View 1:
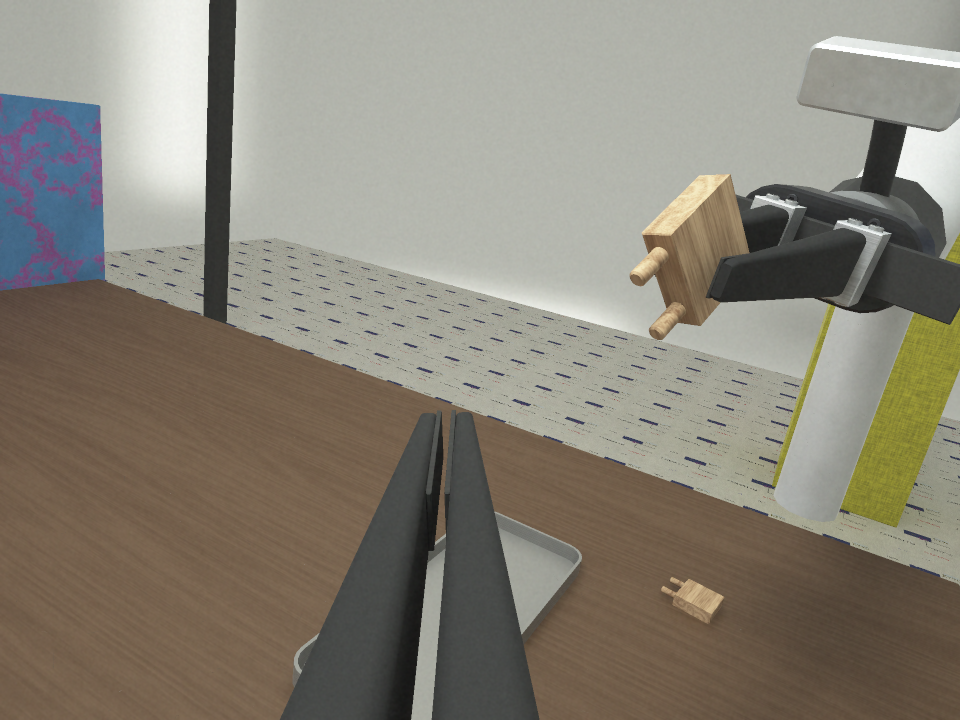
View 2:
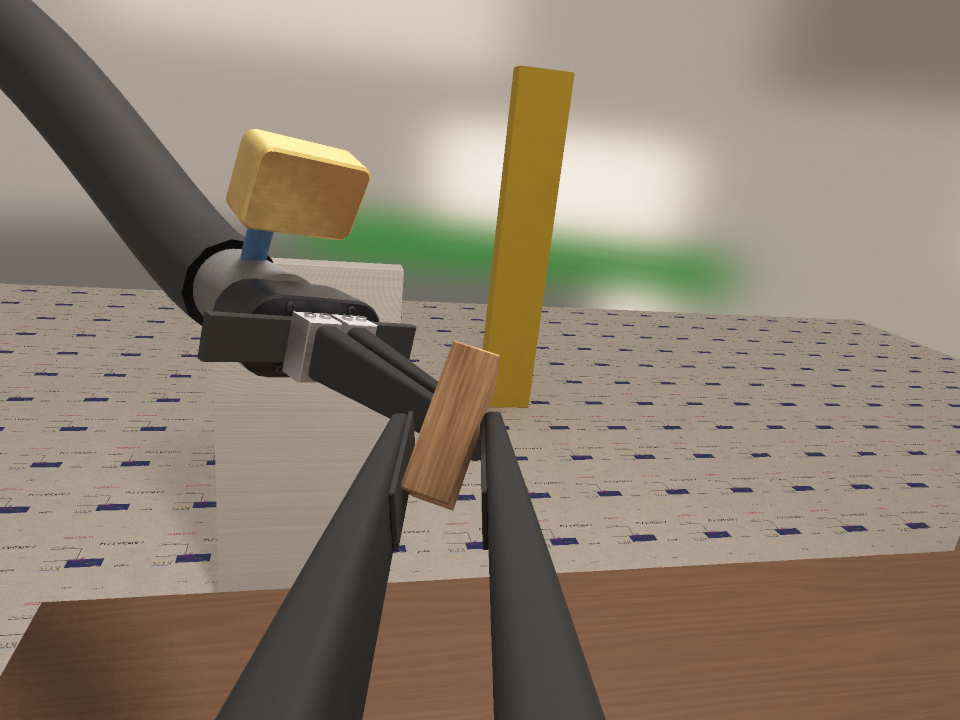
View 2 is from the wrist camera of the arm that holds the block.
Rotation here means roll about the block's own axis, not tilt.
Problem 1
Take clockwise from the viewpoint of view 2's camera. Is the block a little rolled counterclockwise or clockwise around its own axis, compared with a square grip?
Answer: clockwise
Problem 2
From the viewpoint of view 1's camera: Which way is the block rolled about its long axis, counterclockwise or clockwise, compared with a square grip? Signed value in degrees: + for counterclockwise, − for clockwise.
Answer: 20
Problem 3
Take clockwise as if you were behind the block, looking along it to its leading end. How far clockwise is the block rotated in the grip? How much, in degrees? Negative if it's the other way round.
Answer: 20
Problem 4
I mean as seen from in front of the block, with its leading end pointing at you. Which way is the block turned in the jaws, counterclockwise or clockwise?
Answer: counterclockwise
